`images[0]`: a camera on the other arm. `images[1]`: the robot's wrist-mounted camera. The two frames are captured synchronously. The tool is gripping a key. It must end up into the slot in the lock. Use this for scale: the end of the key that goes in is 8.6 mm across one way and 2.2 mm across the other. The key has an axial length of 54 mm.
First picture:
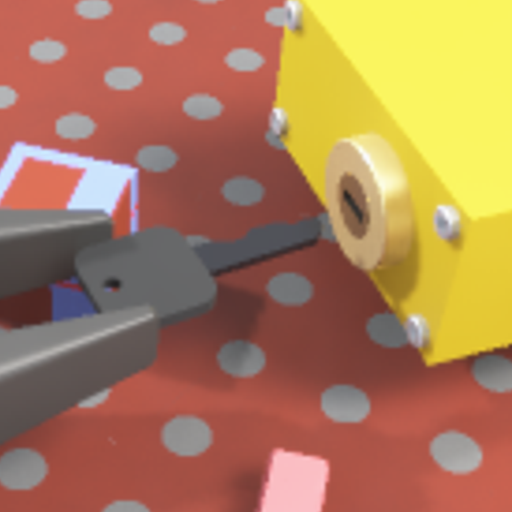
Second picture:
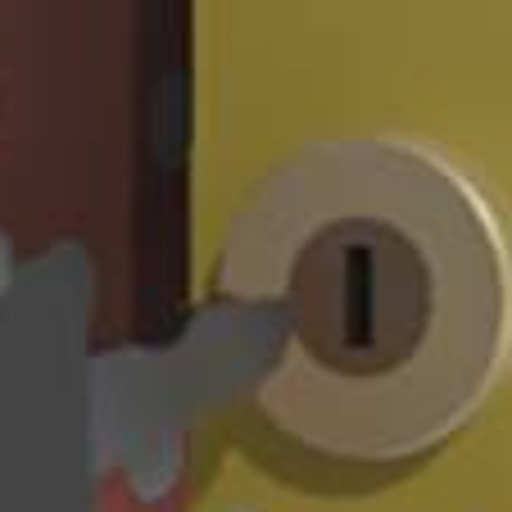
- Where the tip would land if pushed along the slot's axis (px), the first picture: (351, 217)
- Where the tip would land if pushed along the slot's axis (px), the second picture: (326, 296)
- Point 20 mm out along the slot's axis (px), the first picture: (267, 225)
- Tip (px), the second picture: (284, 309)
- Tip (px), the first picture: (319, 224)
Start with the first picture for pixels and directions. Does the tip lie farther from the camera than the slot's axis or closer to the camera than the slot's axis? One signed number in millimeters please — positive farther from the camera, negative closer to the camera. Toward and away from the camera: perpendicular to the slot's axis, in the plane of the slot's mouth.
2.3
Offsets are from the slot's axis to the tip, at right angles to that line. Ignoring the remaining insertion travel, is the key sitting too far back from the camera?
Yes.
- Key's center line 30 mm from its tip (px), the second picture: (63, 422)
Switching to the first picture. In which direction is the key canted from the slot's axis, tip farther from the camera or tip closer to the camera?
Farther
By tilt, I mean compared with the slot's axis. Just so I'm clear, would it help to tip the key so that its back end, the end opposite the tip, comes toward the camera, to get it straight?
No
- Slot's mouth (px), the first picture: (353, 205)
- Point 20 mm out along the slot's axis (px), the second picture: (240, 333)
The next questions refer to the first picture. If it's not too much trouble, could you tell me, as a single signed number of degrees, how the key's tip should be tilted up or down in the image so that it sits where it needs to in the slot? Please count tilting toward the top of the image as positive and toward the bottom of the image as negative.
-4°
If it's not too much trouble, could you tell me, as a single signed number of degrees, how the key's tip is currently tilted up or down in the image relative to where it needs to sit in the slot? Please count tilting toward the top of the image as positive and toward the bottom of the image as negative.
+4°
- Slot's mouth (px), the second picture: (359, 297)
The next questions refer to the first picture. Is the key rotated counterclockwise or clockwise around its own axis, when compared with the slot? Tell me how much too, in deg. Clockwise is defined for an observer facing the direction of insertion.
0 deg
